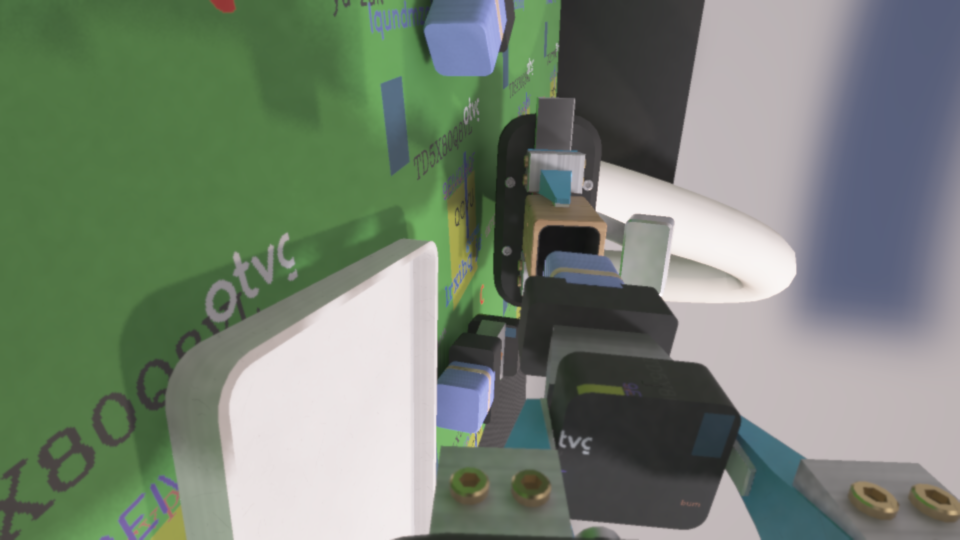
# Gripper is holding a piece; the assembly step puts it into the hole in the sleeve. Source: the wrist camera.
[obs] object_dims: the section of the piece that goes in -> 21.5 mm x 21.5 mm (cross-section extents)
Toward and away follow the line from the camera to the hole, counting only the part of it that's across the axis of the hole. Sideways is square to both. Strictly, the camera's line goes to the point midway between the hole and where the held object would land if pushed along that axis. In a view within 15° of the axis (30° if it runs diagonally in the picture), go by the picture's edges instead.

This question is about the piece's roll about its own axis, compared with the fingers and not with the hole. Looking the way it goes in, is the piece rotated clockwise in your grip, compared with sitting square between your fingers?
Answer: Yes

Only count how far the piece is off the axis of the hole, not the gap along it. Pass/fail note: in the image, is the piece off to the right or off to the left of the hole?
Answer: Off to the left

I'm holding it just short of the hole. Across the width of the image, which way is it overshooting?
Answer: To the left.

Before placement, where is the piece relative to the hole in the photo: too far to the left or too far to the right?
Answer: It's too far to the left.

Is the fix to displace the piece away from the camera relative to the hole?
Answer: No

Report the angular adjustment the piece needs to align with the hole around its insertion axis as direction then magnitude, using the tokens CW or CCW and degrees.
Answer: CCW 3.6
